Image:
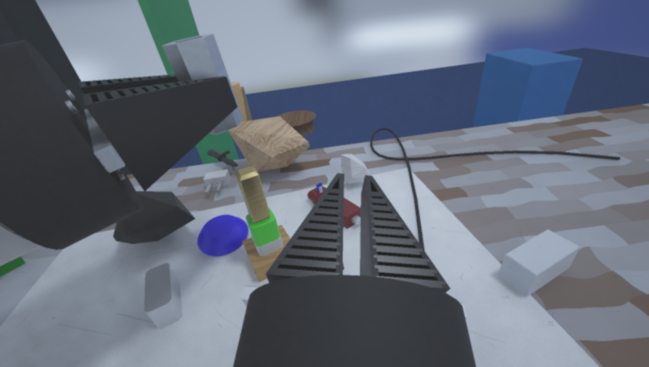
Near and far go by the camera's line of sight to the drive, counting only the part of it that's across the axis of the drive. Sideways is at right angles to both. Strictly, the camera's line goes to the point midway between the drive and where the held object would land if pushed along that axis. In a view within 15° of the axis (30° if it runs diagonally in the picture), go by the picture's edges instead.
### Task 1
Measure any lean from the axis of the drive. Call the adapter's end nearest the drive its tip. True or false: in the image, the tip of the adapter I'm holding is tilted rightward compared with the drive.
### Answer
True

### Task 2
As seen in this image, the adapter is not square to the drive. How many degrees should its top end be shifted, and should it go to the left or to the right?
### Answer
4 degrees, to the right

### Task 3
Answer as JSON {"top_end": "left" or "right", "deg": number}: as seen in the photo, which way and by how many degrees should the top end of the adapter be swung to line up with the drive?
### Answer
{"top_end": "right", "deg": 4}

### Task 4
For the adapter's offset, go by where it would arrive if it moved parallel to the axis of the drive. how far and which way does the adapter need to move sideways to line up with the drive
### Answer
4.7 mm right

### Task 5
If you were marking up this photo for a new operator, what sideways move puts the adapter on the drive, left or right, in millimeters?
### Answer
Right, 4.7 mm

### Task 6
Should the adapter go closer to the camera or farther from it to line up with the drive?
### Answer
Closer

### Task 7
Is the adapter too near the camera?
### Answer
No
